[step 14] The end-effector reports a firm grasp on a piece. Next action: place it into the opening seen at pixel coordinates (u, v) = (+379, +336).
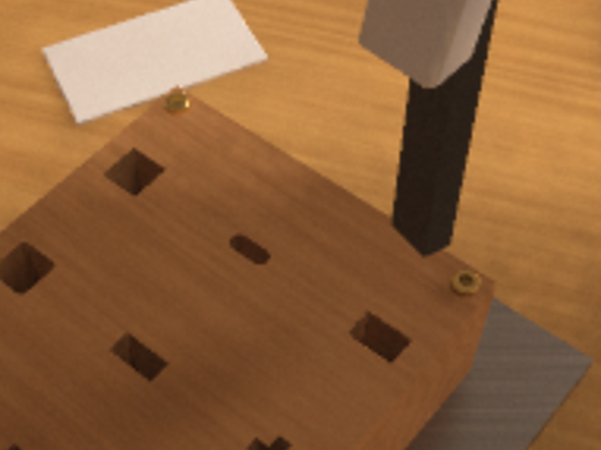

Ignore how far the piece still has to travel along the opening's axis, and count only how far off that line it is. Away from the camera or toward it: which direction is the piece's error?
Away from the camera.

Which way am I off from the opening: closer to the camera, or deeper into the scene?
Deeper into the scene.

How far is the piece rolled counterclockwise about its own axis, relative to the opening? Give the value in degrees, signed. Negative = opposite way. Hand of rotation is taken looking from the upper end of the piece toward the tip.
-19

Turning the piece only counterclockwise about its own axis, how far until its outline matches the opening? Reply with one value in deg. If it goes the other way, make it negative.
19

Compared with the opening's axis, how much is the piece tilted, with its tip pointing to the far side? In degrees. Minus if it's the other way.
-7

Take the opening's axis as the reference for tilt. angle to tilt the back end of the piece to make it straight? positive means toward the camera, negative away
+7°
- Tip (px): x=420, y=234
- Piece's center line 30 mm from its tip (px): x=437, y=128
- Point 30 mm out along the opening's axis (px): x=390, y=260
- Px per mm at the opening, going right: 4.4
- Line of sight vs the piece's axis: 44 deg
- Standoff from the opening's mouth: 21.5 mm
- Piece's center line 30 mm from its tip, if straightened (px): x=437, y=141
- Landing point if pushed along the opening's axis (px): x=410, y=289
